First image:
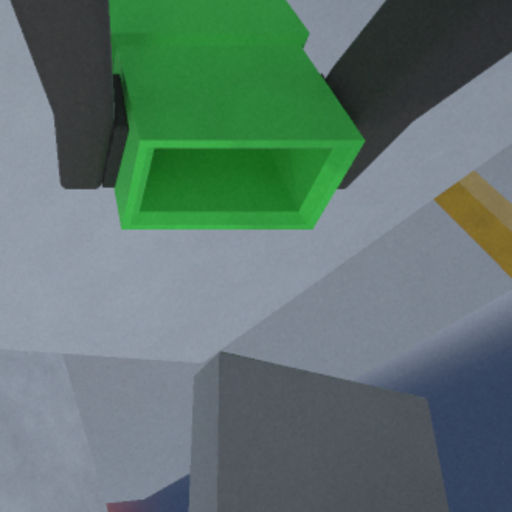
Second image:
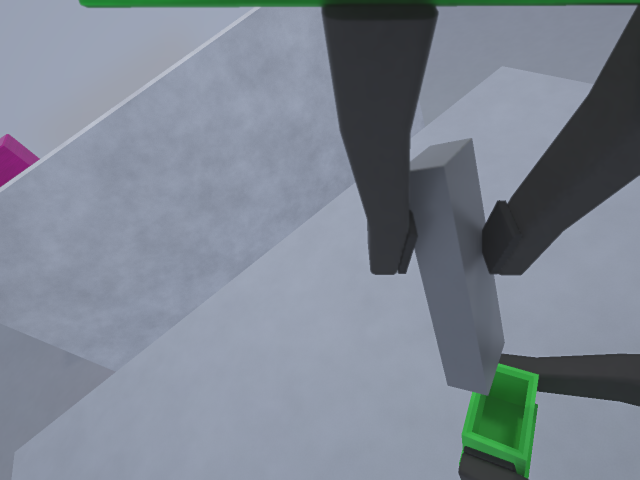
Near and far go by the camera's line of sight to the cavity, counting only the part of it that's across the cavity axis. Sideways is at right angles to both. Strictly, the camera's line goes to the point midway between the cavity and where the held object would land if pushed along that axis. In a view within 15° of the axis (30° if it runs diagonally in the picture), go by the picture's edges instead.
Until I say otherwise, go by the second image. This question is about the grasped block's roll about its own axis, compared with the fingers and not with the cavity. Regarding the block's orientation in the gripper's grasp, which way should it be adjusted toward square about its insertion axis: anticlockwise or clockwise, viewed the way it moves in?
Anticlockwise

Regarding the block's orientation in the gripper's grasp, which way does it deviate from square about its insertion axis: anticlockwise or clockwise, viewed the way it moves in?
Clockwise

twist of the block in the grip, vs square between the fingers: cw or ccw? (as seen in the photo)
cw

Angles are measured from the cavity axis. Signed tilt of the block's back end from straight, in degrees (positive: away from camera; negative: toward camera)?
+15°

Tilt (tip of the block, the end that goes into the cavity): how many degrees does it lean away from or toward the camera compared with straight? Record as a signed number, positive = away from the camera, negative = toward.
-15°

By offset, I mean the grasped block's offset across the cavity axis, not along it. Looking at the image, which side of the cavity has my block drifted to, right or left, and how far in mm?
Left, 7.2 mm

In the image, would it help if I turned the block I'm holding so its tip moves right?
No
